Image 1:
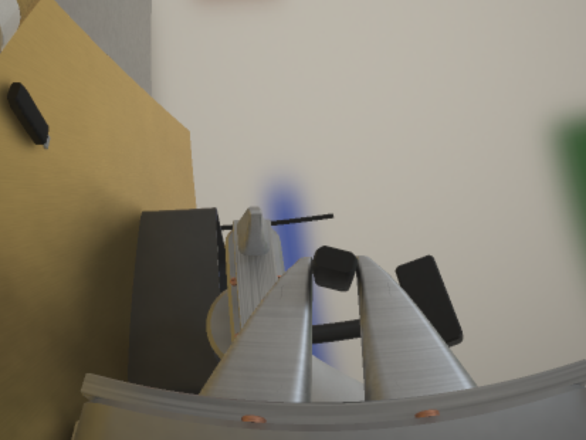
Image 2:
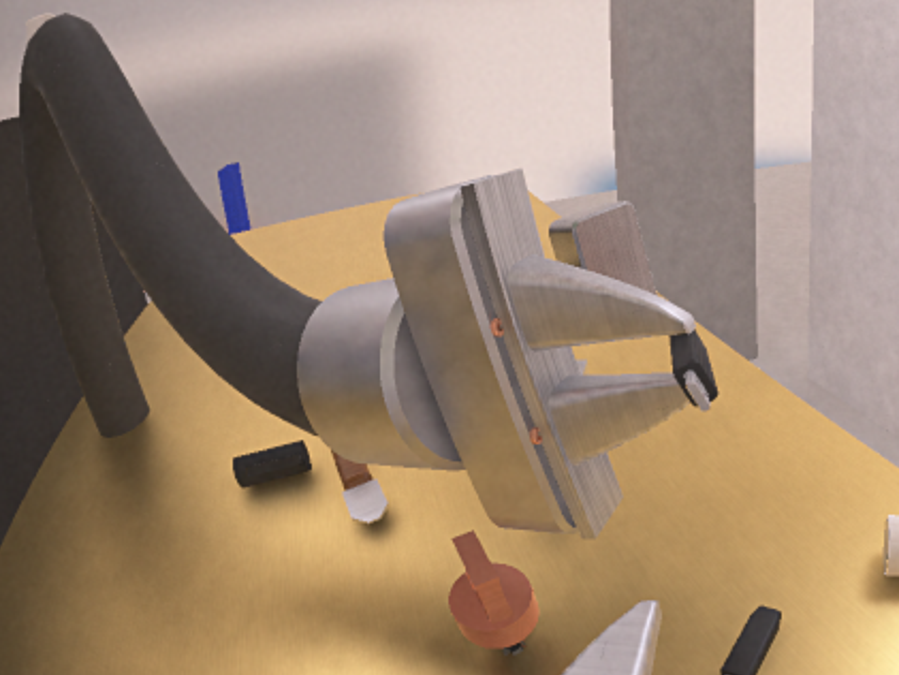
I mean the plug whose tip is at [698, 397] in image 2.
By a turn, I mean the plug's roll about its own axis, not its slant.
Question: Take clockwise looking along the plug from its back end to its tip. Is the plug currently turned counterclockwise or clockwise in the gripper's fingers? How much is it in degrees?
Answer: 16° clockwise
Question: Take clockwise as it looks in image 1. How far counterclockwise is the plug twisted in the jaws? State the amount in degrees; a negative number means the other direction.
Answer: -16
